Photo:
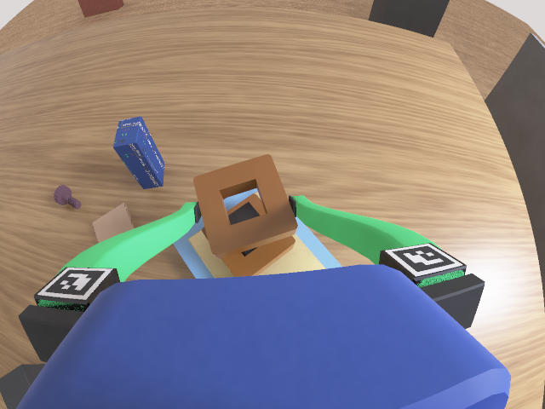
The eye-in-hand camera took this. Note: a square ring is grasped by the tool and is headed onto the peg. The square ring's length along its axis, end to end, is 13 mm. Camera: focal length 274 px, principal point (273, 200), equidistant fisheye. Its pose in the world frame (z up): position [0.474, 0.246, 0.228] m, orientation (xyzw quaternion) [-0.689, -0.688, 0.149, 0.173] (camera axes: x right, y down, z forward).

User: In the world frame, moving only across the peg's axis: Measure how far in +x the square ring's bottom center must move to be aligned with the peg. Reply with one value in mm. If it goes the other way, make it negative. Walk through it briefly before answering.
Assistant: Move right ≈ -0.9 mm, along [-0.17, 0.98, 0.00]
Move away from the camera ≈ -5.8 mm, along [-0.98, -0.17, 0.00]
x: -0.9 × -0.17 + -5.8 × -0.98 = 5.8 mm
Answer: 5.8
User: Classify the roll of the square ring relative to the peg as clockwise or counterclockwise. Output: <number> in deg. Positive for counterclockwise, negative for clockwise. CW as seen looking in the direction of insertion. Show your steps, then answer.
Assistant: Across its bottom, its midline runs from (206, 221) to (283, 197)
Matched to the peg, that would run from (212, 233) to (276, 186)
So it's rolled about 20° clockwise
Answer: -20
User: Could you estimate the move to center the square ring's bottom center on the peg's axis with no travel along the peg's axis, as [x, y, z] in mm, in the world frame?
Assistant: [5.9, 0.2, 0.0]
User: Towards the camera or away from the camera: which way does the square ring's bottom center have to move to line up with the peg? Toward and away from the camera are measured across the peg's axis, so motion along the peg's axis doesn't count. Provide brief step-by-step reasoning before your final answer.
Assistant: Bottom at (245, 209), peg at (245, 220)
Gap along the axis ≈ 3.4 mm
Pushed straight on, it lands at (245, 211)
Its miss has a component of 9.0 px away from the camera
Scale that way ≈ 1.56 px/mm
Offset = 9.0 / 1.56 = 5.8 mm
Answer: Towards
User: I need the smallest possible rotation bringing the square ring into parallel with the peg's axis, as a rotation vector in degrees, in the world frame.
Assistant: [-2, -6, 0]
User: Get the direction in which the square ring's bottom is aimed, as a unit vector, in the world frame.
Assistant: [-0.10, 0.03, -0.99]
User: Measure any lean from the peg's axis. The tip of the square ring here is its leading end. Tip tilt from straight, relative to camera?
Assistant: 5° away from the camera.
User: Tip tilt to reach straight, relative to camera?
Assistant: 5° toward the camera.
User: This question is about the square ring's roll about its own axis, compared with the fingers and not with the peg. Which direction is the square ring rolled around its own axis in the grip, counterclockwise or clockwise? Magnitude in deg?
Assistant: 14° counterclockwise
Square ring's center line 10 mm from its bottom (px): (243, 203)
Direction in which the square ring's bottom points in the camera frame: [0.00, 0.35, 0.94]
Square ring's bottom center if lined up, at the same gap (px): (245, 218)
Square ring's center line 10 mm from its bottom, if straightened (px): (243, 201)
